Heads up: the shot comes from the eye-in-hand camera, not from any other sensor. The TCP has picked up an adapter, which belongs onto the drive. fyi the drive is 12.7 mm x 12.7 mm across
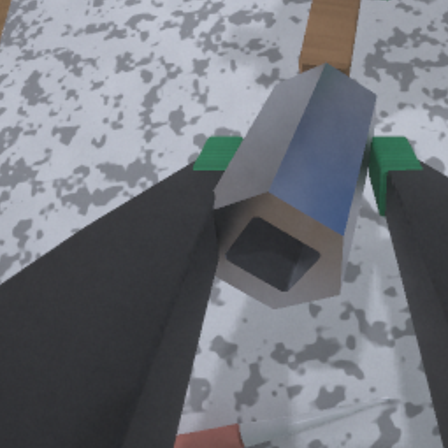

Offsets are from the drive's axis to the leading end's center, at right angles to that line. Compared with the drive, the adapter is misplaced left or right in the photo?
Right
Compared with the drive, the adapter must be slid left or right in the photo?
Left
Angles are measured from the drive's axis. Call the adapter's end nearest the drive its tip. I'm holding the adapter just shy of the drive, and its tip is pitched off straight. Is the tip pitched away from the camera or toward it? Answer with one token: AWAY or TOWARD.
AWAY
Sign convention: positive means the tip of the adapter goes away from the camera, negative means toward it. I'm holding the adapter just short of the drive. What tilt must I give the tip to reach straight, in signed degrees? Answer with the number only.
-28.2
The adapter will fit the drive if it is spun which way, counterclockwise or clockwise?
counterclockwise
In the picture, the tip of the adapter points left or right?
right
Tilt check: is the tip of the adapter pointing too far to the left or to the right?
right
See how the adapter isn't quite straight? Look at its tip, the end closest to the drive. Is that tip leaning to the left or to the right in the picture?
Right
